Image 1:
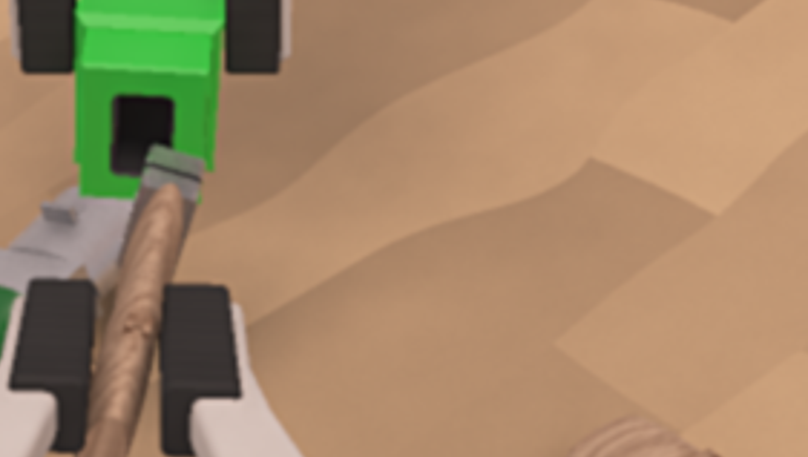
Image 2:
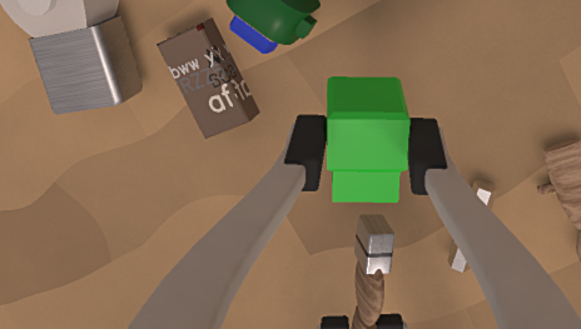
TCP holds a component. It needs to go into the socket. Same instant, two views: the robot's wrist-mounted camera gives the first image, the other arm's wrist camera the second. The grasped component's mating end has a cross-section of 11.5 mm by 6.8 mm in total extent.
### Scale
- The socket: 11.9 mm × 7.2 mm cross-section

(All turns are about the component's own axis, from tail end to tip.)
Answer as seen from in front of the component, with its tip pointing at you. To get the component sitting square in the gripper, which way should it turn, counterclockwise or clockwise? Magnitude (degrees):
Clockwise, 13 degrees
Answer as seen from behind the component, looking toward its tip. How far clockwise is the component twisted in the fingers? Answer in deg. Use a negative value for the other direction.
13
